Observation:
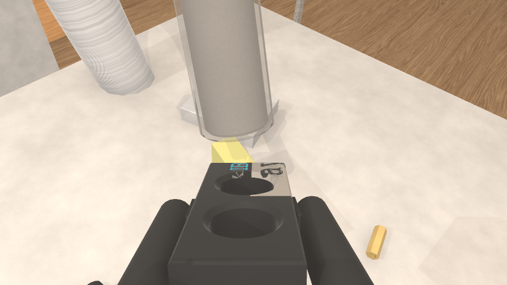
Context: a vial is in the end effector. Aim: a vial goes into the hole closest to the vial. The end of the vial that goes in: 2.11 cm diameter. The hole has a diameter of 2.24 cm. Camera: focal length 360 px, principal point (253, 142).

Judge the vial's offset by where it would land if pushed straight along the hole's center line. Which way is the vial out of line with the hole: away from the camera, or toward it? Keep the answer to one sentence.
It is out of line toward the camera.

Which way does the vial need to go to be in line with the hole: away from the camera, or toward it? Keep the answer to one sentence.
It needs to go away from the camera.

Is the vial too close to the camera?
Yes.

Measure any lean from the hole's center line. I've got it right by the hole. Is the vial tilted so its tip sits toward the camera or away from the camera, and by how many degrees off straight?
Tip away from the camera, 7°

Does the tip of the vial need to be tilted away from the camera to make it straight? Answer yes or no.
no

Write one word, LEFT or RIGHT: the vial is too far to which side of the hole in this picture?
LEFT

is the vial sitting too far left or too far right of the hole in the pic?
too far left

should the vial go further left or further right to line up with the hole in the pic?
further right

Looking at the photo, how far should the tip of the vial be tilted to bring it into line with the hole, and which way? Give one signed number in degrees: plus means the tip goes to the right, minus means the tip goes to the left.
-7°

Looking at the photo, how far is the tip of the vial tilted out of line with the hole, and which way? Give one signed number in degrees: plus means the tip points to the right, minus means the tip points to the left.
7°

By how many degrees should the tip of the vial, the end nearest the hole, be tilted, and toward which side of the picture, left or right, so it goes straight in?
7° to the left
